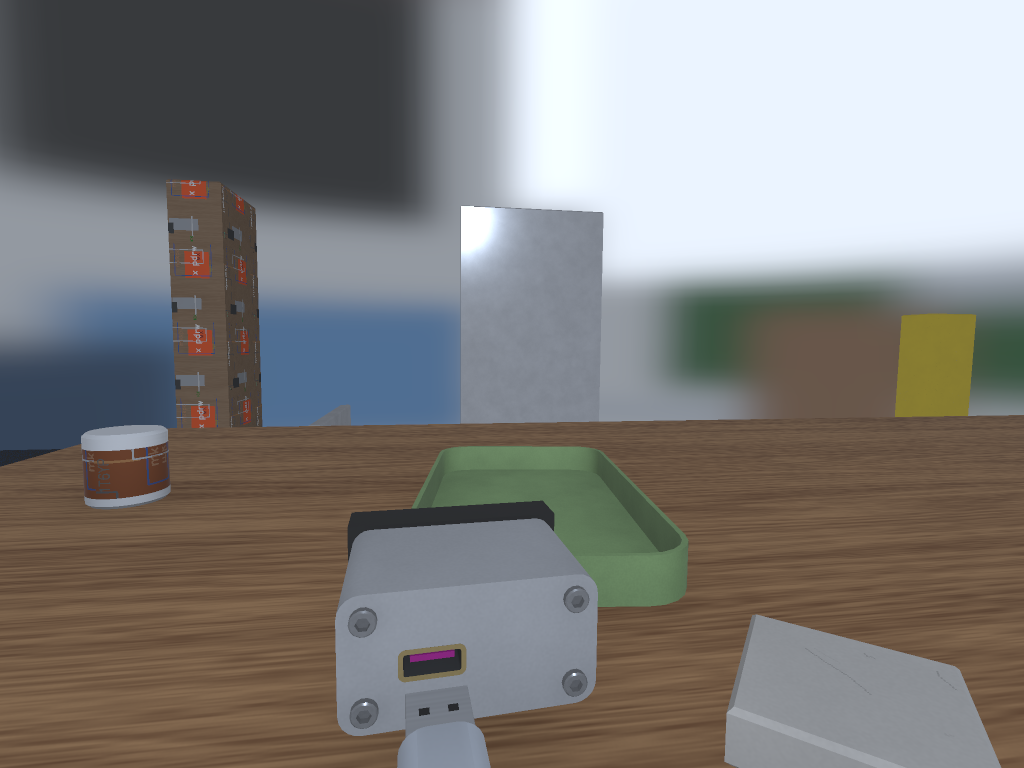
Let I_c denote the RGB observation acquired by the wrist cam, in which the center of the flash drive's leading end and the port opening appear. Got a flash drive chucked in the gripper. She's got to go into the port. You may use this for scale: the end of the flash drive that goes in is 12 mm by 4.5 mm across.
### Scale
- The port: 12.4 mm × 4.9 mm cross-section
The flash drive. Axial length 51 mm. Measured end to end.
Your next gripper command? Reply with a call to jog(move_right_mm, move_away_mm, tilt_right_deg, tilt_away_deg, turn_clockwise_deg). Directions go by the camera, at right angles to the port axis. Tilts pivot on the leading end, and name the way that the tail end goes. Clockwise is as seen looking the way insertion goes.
jog(-0.1, 0.0, 0, 0, 0)
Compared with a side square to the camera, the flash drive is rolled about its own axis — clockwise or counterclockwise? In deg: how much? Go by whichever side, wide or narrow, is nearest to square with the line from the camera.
5 degrees clockwise
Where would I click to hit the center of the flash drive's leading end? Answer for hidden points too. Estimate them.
[436, 699]
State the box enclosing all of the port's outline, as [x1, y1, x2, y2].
[403, 648, 461, 677]
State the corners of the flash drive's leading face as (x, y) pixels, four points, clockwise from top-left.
[404, 692], [467, 684], [467, 705], [405, 715]
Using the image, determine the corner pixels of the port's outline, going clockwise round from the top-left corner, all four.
[403, 655], [461, 648], [461, 669], [403, 677]
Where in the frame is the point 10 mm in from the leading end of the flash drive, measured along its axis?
[440, 739]
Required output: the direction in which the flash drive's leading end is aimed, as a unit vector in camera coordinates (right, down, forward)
[-0.22, -0.08, 0.97]
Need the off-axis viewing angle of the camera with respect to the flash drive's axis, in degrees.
37
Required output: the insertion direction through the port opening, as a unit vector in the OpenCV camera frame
[-0.22, -0.08, 0.97]
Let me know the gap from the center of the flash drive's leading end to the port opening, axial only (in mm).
11.6
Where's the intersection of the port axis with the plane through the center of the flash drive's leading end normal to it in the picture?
[436, 699]
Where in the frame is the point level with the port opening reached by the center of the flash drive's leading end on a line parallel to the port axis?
[432, 662]
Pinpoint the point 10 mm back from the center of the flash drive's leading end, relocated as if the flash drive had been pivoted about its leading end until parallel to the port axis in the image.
[440, 739]
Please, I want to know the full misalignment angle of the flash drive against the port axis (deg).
0
